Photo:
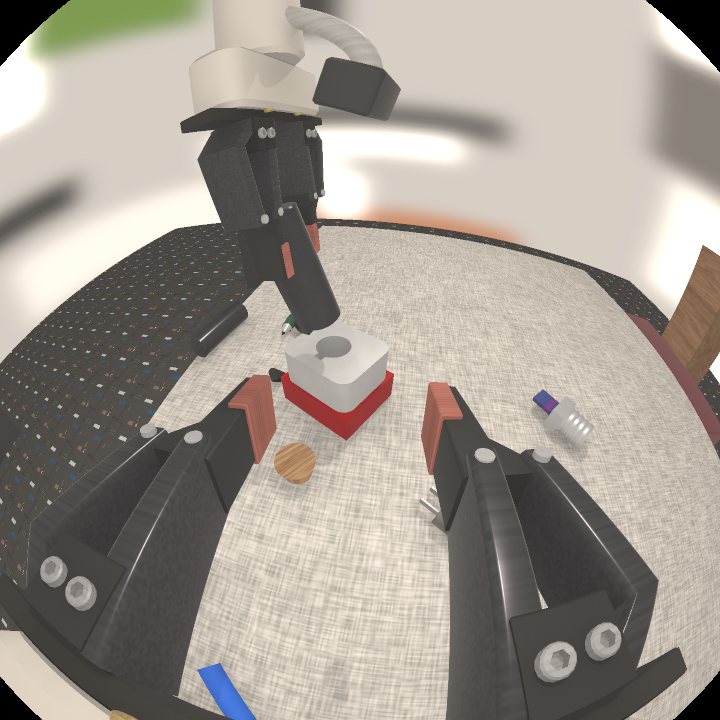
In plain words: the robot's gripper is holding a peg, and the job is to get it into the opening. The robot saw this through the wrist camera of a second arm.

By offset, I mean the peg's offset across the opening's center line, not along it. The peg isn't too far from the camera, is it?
No, it isn't.
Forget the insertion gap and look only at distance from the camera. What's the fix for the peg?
Move it away from the camera.
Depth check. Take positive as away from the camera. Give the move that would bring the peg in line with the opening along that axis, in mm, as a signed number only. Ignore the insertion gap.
+6.4
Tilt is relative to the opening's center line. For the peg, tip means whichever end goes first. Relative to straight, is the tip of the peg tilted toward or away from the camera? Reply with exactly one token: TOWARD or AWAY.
AWAY
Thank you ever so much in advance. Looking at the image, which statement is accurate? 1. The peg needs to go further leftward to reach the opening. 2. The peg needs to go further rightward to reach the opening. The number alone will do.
2
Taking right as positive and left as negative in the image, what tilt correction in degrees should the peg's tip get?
-18.0°
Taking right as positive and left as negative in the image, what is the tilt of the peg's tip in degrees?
18.0°
